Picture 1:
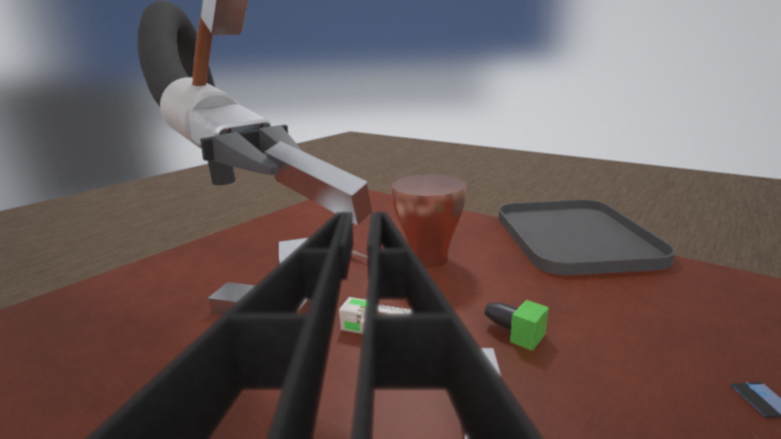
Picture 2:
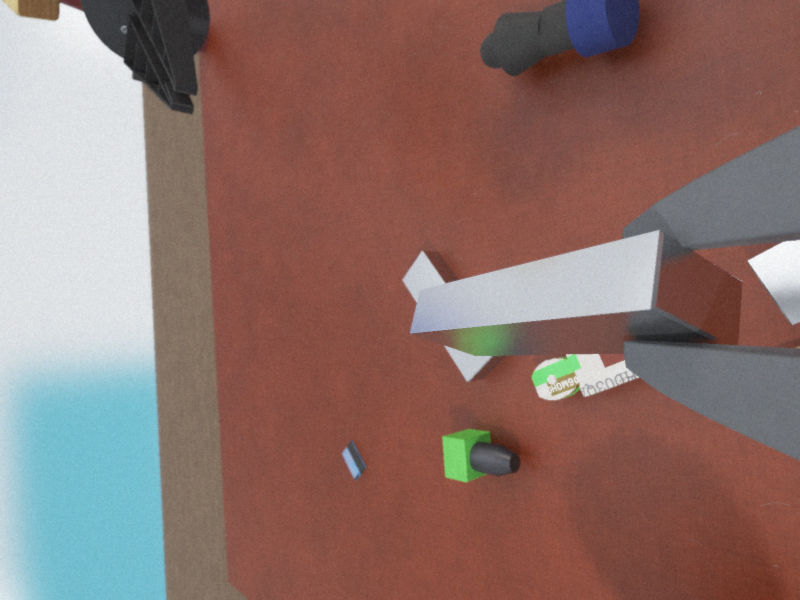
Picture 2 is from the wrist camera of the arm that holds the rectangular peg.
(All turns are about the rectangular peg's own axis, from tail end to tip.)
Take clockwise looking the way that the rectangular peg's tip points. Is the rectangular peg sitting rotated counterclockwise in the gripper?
no
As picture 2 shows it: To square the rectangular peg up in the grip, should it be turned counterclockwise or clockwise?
counterclockwise
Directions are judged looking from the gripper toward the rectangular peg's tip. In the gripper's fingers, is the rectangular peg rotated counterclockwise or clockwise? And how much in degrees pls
20° clockwise
